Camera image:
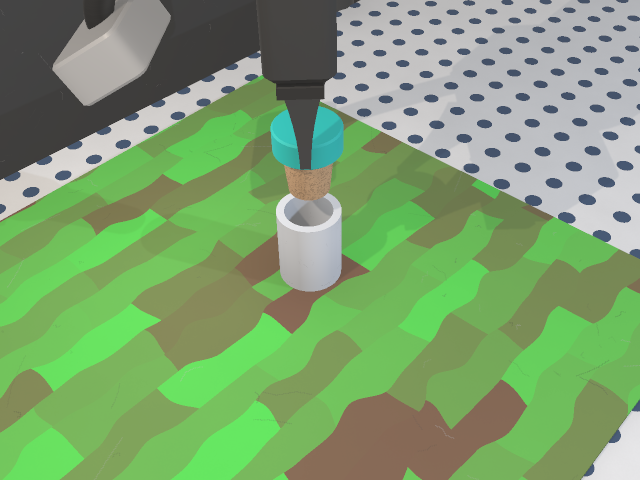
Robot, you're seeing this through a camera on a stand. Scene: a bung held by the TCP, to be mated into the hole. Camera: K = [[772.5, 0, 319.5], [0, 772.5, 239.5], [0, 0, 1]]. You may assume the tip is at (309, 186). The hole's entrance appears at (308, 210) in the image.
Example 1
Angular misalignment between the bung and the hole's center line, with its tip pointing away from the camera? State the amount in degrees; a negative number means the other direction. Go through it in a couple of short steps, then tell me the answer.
If it were straight, the bung would be seen about 51° from end-on
It's seen about 50° from end-on
Its top leans 51 - 50 = 1° toward the camera, so its tip points away from the camera
Final answer: 1
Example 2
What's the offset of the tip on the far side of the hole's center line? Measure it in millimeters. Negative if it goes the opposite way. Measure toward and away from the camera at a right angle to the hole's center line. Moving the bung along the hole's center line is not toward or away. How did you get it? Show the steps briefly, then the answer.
Tip at (309, 186), hole at (308, 210)
Gap along the axis ≈ 15.3 mm
Pushed straight in, it lands at (310, 208)
Its miss has a component of 1.4 px away from the camera
Scale that way ≈ 1.2 px/mm
Offset = 1.4 / 1.2 = 1.2 mm
Final answer: 1.2
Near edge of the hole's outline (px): (309, 226)
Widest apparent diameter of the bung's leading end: 41 px
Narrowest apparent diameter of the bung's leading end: 27 px
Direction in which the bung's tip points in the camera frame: [0.02, 0.71, 0.70]
